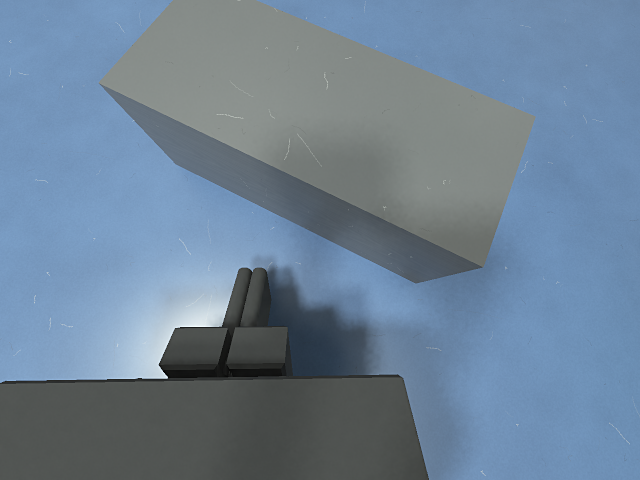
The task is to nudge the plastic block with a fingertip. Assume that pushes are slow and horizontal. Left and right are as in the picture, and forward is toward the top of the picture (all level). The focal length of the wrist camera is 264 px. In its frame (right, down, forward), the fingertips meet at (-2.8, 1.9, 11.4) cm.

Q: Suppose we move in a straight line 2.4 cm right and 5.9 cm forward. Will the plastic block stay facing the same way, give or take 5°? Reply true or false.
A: true
